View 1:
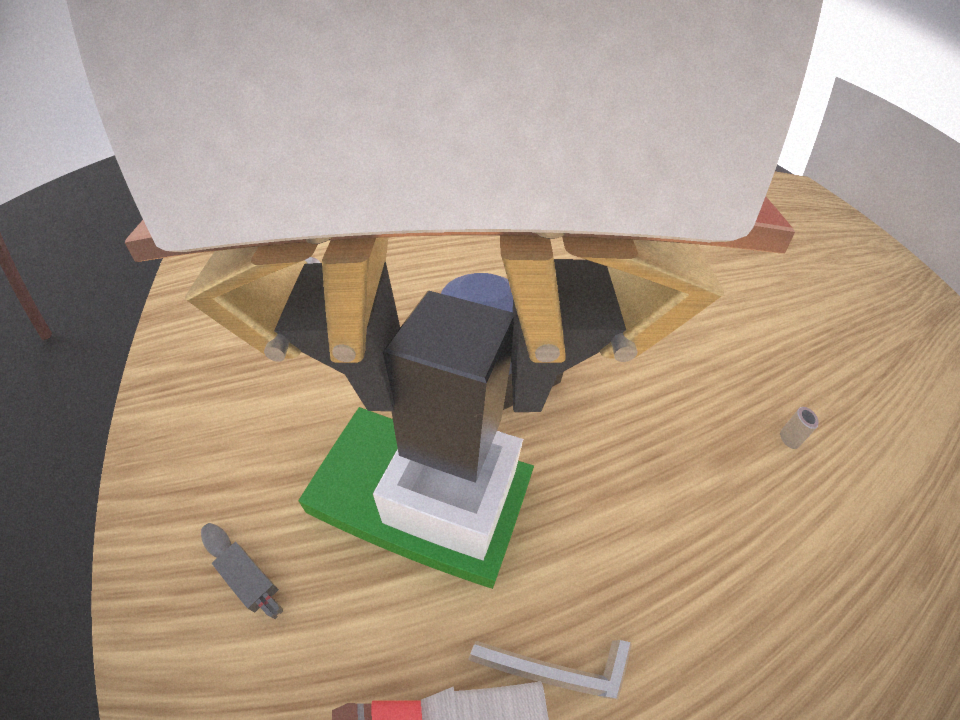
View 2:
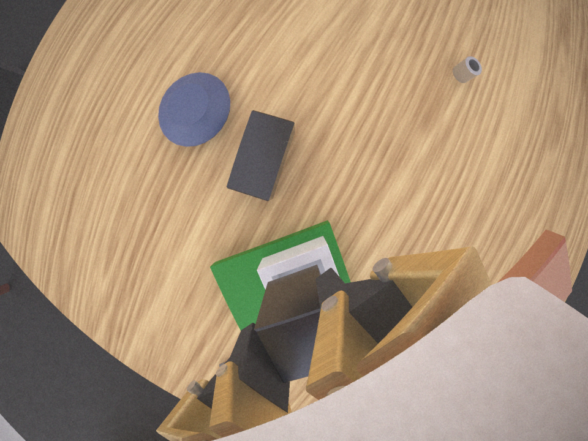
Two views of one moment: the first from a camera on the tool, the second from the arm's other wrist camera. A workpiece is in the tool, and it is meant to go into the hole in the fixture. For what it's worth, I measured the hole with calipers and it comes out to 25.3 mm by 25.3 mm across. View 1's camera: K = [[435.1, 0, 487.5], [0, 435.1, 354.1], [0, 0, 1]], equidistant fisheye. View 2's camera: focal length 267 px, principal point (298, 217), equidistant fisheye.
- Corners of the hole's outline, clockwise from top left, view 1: (429, 422), (502, 446), (476, 513), (396, 485)
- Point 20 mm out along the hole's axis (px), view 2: (306, 308)
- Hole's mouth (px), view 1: (451, 465)
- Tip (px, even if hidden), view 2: (301, 295)
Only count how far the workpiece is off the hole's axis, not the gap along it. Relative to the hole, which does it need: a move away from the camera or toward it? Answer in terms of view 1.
toward
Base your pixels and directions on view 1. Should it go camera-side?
Yes.
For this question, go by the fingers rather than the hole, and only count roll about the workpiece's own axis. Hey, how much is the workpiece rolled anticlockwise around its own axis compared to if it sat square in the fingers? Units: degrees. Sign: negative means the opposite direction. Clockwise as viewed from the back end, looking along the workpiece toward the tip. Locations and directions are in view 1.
-18
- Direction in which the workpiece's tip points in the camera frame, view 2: [-0.01, -0.11, 0.99]
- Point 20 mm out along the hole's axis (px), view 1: (452, 428)
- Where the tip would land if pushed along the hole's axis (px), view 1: (451, 458)
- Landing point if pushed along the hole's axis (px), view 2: (301, 286)
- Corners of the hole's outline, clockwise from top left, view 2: (271, 276), (320, 258), (337, 303), (290, 319)
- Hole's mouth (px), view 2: (305, 290)
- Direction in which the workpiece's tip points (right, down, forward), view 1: [-0.07, 0.71, 0.70]
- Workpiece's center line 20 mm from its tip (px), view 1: (452, 395)
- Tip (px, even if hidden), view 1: (451, 438)
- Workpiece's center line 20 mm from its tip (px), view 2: (302, 316)
